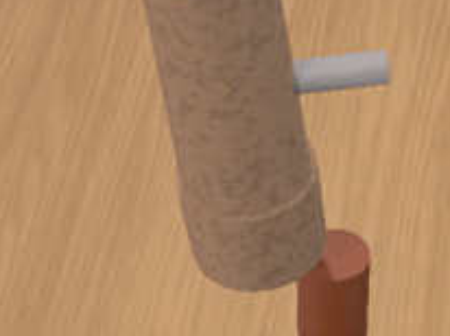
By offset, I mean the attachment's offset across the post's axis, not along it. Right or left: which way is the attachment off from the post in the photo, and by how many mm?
Left, 7.0 mm

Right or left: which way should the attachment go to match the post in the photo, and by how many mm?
Right, 7.0 mm

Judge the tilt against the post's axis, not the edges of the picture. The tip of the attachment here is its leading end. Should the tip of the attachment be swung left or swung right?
It should be swung left.

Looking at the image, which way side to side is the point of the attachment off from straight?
Right

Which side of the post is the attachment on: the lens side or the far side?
the lens side

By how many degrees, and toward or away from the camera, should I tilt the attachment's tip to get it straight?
4.3 degrees, toward the camera.

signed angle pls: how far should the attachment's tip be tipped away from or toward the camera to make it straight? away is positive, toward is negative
-4.3°
